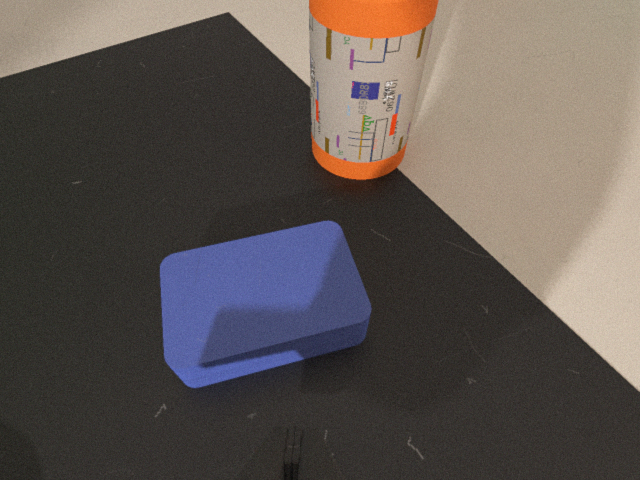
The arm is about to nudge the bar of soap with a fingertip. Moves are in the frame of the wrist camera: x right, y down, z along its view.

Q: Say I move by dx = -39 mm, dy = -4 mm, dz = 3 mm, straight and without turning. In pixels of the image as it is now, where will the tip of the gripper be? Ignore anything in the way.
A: [196, 425]

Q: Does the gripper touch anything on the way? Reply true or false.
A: false

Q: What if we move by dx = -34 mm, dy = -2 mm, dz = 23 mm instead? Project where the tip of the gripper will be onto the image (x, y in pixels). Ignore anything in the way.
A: [222, 407]
